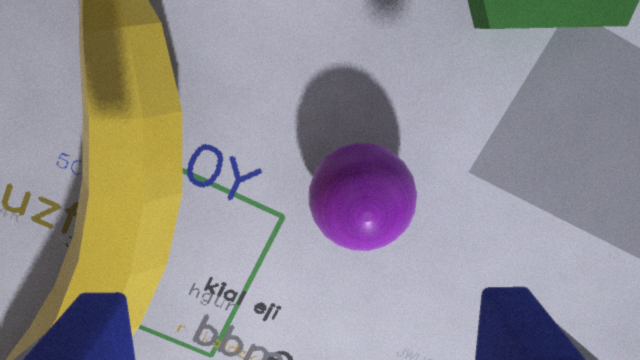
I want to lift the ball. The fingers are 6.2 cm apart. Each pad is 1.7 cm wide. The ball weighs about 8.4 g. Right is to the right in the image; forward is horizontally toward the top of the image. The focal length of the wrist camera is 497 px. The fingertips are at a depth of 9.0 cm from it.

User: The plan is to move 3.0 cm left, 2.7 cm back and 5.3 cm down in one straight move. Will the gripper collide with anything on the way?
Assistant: Yes.

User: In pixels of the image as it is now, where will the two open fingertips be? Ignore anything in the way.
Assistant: (103, 310) and (312, 307)

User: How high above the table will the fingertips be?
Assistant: 1.5 cm
